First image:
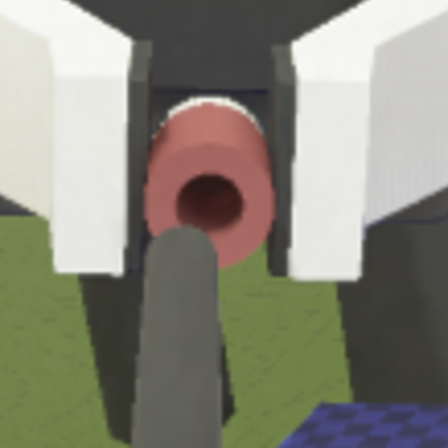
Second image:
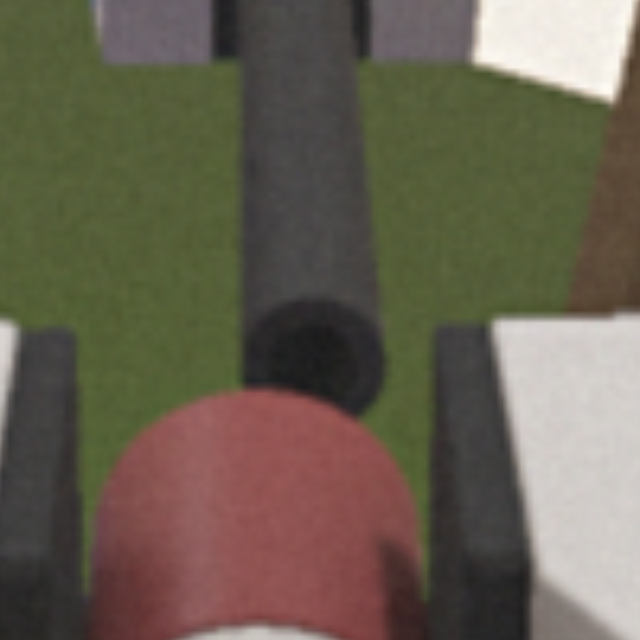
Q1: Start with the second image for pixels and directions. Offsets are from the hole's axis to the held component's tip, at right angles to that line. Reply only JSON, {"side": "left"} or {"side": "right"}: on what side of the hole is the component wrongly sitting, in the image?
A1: {"side": "right"}

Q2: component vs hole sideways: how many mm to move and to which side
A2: 2.6 mm, left

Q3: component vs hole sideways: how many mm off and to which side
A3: 2.6 mm, right
